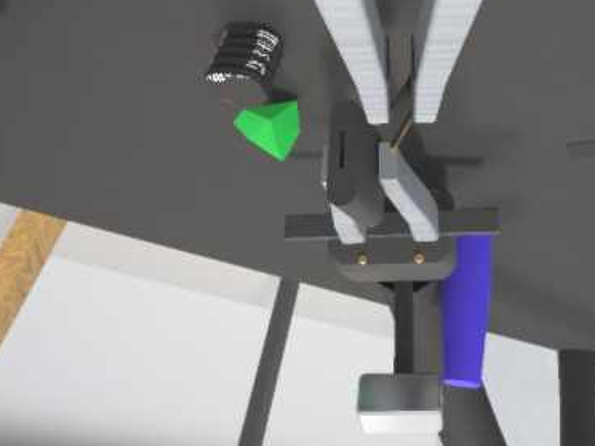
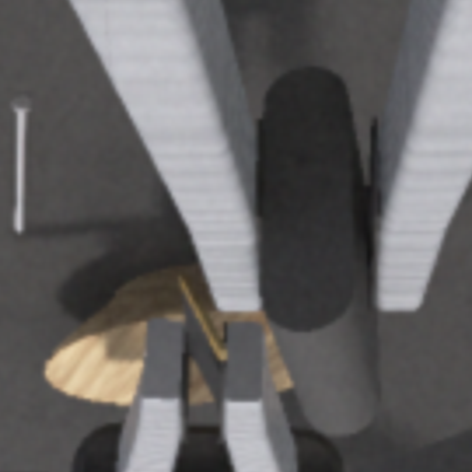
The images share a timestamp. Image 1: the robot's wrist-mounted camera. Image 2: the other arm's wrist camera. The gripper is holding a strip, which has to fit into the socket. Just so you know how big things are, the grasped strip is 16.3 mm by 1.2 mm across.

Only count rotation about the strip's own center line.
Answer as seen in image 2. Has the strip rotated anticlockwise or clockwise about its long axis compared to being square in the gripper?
Anticlockwise
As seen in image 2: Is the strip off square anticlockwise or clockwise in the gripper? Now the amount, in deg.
28° anticlockwise
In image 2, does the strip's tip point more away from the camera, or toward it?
Toward
